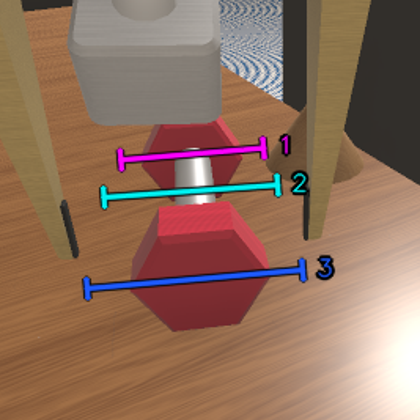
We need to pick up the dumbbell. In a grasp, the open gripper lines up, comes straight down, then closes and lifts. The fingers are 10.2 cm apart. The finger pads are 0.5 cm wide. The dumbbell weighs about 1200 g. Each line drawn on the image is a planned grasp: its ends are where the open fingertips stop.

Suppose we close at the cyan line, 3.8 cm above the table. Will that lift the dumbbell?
No
